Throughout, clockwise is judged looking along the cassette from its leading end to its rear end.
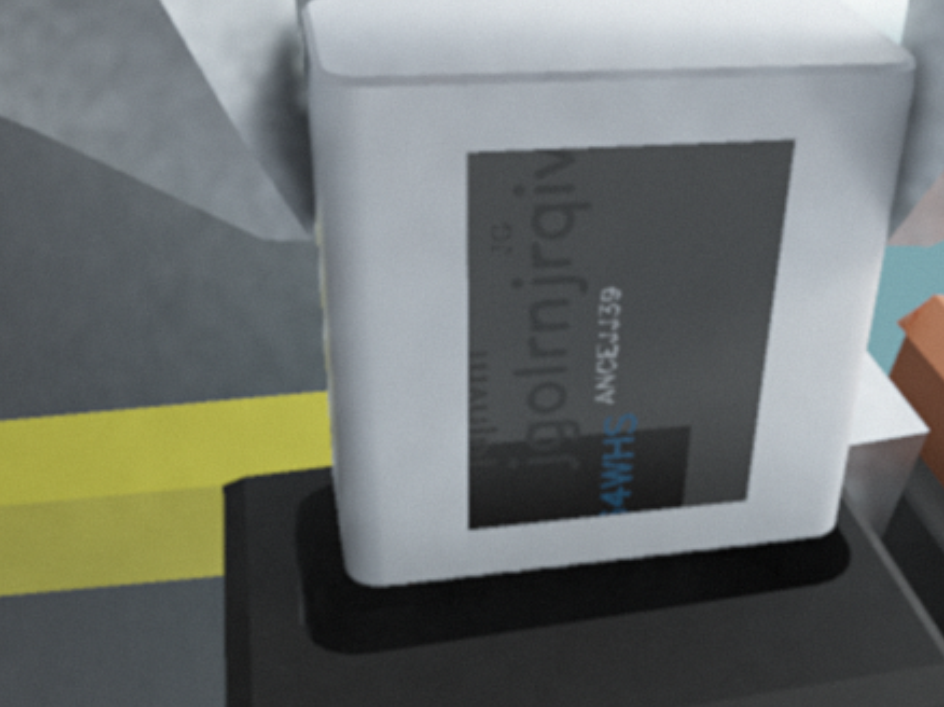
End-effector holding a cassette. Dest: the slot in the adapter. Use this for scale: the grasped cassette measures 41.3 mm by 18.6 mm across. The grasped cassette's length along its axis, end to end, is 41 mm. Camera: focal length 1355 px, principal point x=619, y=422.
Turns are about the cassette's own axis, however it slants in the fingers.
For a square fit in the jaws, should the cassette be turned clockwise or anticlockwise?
Anticlockwise
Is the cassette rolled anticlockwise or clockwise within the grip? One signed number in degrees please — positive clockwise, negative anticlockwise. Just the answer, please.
13
